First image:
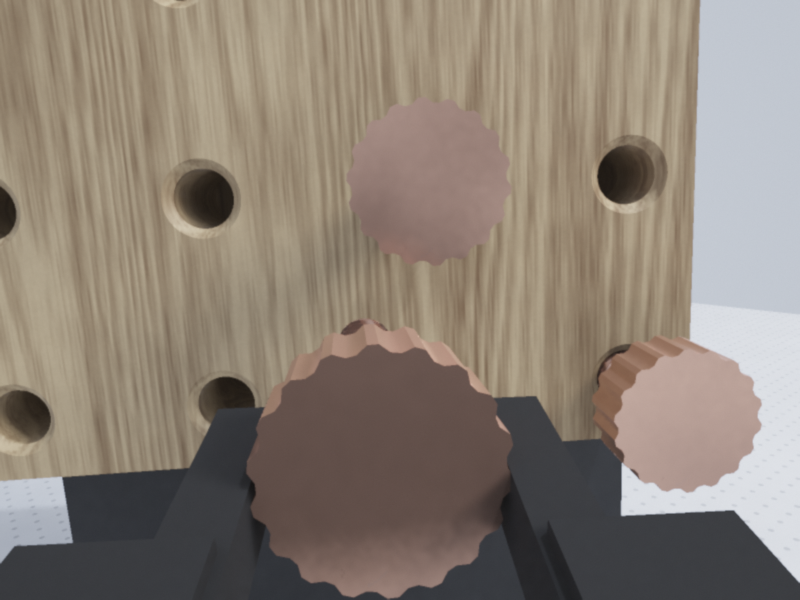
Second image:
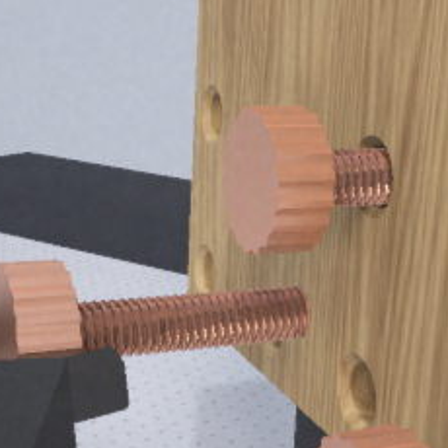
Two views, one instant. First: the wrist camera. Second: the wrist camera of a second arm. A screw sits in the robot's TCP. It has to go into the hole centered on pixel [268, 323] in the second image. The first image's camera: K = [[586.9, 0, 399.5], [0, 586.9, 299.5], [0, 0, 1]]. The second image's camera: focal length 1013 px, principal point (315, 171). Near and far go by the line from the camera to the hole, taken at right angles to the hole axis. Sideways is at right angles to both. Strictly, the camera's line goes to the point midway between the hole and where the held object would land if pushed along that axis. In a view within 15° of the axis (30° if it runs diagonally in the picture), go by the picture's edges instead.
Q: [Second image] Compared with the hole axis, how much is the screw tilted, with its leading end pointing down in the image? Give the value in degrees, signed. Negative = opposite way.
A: 0.3

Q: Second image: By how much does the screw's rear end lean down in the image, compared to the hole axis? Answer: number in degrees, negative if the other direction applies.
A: -0.3

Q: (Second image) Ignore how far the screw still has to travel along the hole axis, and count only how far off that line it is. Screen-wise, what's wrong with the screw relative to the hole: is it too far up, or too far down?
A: It's too far up on the screen.

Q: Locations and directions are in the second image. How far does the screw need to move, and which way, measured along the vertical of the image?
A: 2.0 mm toward the bottom

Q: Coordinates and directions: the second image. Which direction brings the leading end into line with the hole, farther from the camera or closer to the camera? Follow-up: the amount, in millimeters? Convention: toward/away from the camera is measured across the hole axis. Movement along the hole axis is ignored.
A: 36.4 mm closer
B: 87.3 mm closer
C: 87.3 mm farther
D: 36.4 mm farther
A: D

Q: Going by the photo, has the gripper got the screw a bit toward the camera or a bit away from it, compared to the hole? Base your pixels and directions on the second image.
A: A bit toward the camera, 36.4 mm.

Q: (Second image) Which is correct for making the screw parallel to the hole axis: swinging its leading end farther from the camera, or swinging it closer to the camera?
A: Closer
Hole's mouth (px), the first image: (224, 406)
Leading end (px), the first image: (364, 344)
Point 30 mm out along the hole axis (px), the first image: (182, 464)
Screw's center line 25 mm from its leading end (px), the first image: (369, 375)
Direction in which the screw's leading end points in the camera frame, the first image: [-0.09, -0.14, 0.99]
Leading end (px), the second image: (299, 312)
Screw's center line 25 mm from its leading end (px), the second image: (193, 321)
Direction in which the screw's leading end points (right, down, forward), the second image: [0.87, -0.01, 0.49]
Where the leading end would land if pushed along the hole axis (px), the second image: (331, 308)
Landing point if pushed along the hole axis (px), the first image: (365, 335)

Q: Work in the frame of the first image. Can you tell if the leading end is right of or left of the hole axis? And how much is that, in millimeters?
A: 22.3 mm right

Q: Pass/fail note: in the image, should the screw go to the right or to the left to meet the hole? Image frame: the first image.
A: To the left
